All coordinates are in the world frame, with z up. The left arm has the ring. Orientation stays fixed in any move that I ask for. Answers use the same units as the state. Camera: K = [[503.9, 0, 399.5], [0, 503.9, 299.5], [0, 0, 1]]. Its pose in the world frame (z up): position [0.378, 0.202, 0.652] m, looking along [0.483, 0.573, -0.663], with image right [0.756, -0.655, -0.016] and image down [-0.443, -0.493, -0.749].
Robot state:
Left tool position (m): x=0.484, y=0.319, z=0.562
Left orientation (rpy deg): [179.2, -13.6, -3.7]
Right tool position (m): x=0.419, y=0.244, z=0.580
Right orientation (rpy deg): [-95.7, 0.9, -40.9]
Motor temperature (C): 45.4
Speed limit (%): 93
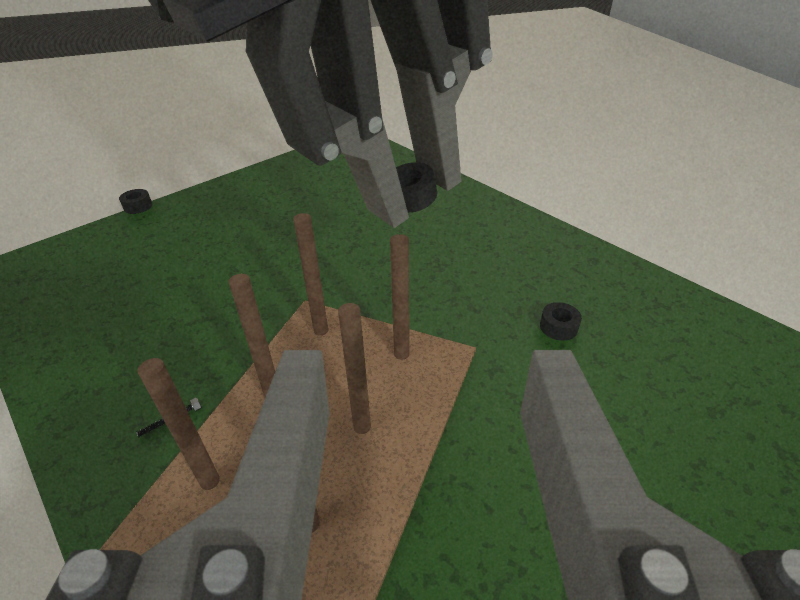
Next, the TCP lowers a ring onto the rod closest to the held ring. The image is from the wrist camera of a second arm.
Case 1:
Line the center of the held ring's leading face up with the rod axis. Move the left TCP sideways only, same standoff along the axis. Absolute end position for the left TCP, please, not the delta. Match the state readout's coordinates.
x=0.475, y=0.316, z=0.562

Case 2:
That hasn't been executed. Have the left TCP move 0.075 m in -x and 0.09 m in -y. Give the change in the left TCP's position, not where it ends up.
x=-0.075, y=-0.090, z=0.000
